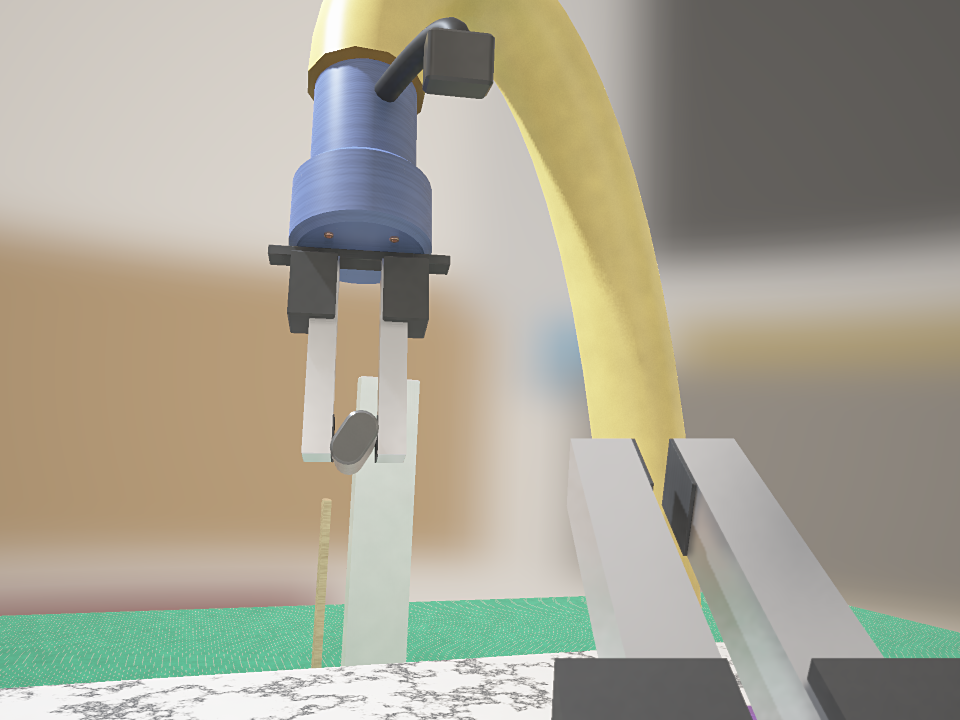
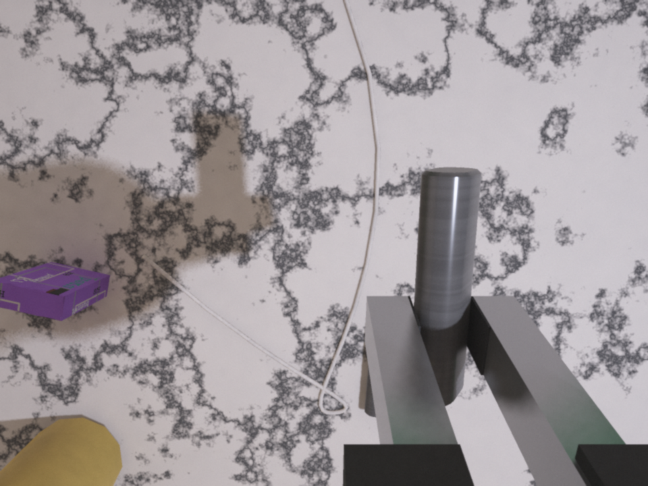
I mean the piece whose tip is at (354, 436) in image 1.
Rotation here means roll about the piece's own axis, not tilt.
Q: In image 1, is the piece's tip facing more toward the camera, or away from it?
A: toward
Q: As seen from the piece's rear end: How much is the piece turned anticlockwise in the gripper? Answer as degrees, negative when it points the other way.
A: +32
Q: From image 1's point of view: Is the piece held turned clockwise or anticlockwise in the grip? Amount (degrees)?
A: clockwise, 32°
